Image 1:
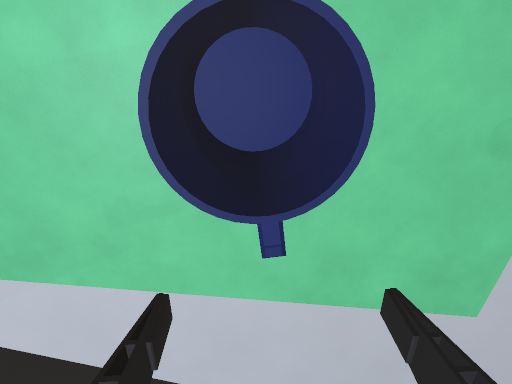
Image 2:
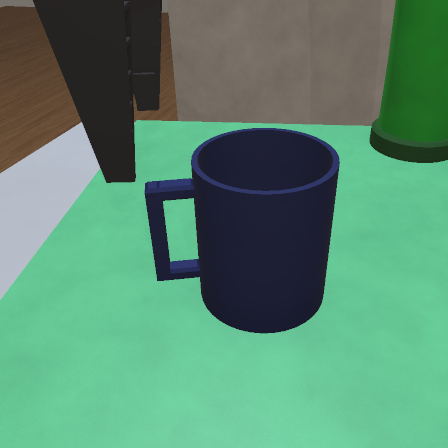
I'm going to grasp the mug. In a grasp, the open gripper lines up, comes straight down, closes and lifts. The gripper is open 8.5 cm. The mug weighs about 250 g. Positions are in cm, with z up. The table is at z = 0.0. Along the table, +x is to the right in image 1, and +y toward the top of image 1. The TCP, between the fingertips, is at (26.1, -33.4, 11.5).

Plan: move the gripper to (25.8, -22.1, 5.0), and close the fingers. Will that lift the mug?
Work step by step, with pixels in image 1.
Open fingertips: (170, 1) and (360, 0)
Their height above the table: 5.0 cm
Way in: clear.
The fingers overlap it by 4.9 cm from their tips.
They meet a corner or a slope.
That's too steep for friction to hold.
Answer: No

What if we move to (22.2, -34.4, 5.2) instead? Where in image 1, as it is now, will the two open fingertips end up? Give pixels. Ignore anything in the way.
(132, 240) and (273, 238)

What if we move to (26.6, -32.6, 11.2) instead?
(182, 284) and (394, 279)

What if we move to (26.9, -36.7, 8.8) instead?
(205, 315) and (365, 311)

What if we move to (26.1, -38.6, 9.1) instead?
(192, 345) and (348, 341)
